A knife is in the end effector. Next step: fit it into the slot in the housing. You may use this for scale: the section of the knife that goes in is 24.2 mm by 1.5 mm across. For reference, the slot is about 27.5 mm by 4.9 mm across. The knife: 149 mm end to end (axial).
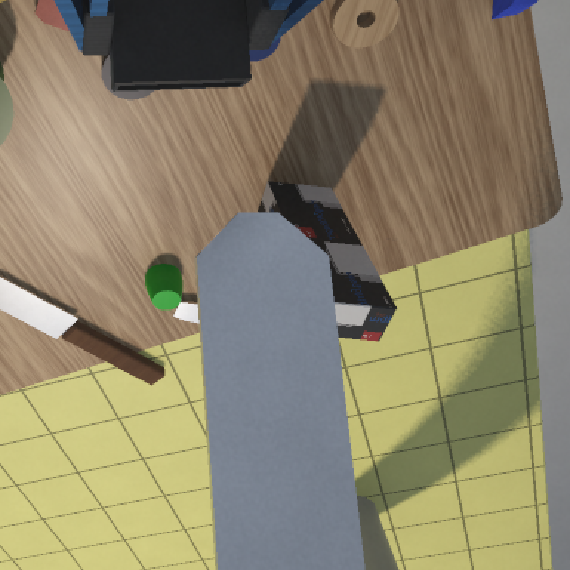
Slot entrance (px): (180, 86)
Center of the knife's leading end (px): (257, 212)
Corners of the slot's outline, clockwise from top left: (119, 86), (244, 81), (238, 86), (117, 90)
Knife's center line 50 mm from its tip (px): (284, 511)
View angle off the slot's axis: 78°
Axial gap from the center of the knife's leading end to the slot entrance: 28.8 mm
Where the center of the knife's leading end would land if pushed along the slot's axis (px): (246, 61)
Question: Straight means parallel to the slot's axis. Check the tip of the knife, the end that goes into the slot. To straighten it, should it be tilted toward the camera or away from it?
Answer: Toward the camera
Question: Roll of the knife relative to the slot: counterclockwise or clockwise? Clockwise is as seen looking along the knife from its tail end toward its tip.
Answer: Clockwise
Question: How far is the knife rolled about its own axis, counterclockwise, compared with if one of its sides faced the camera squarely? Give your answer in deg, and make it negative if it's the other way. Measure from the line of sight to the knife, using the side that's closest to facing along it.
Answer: -20
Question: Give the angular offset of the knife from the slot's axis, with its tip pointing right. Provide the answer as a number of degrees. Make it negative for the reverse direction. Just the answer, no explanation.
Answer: 0
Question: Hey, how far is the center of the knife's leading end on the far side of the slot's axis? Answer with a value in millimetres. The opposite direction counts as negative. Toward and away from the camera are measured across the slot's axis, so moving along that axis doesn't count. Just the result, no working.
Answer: -18.0
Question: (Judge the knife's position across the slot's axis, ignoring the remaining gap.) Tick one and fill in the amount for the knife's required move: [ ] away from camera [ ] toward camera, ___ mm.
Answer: Away from camera, 18.0 mm
